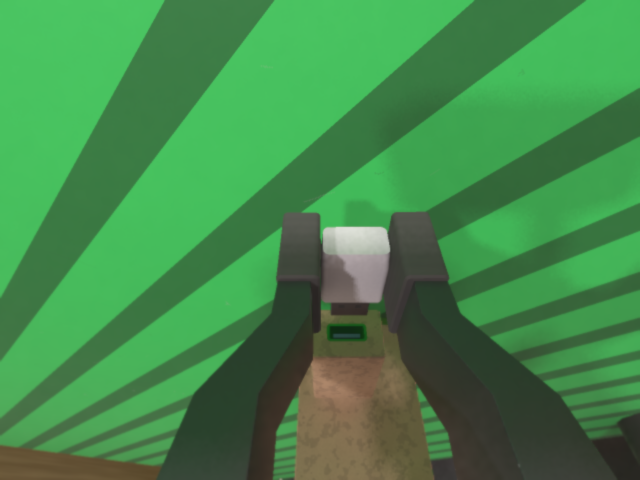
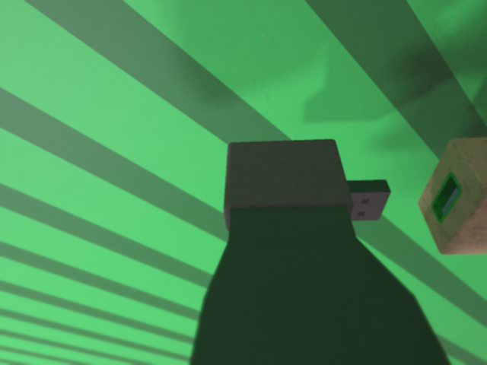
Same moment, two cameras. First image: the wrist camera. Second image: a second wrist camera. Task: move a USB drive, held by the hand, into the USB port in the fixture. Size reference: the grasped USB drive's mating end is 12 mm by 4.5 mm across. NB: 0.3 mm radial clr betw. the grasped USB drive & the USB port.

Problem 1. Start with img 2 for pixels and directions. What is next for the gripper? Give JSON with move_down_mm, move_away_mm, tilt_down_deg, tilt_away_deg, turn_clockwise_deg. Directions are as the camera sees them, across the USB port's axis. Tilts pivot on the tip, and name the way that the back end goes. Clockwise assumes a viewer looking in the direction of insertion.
{"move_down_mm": 0.0, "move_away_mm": -0.1, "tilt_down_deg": 0, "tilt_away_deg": 0, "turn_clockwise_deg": 0}
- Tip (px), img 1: (348, 309)
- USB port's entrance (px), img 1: (346, 332)
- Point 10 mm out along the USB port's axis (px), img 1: (348, 318)
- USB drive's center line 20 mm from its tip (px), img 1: (352, 273)
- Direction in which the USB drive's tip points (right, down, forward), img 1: [0.02, 0.68, 0.73]
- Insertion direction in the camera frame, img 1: [0.02, 0.68, 0.73]
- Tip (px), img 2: (383, 200)
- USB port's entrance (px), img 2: (445, 198)
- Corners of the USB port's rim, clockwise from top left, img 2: (451, 174), (460, 190), (440, 221), (432, 206)
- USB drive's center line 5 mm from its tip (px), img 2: (363, 200)
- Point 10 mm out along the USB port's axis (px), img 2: (406, 199)
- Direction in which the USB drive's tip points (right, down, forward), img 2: [1.00, -0.03, -0.05]
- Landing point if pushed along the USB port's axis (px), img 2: (445, 198)
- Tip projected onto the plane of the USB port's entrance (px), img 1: (346, 332)
